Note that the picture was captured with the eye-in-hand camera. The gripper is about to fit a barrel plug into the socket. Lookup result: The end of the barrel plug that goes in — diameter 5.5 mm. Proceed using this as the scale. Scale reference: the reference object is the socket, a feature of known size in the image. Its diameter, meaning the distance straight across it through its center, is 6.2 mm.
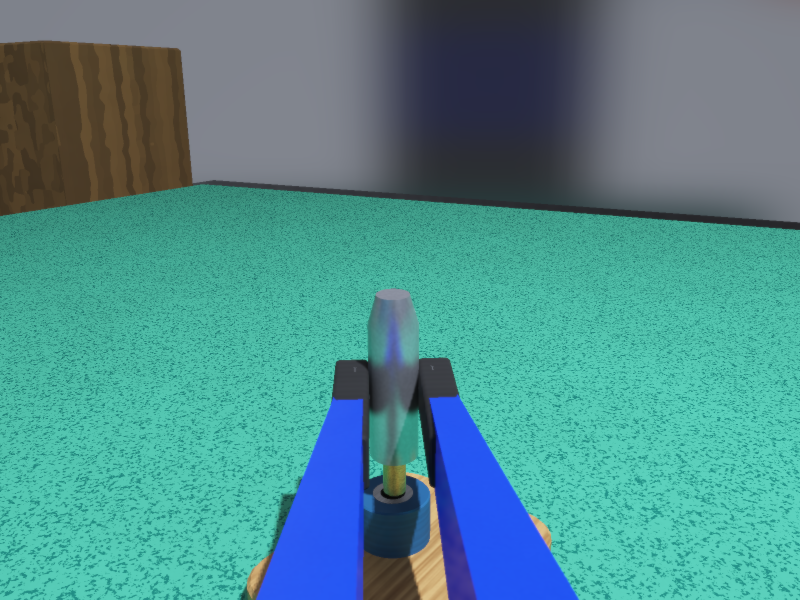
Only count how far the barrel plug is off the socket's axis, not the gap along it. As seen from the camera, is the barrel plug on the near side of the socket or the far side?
near

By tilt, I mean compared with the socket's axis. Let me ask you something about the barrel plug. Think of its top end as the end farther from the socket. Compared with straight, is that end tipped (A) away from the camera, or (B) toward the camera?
B
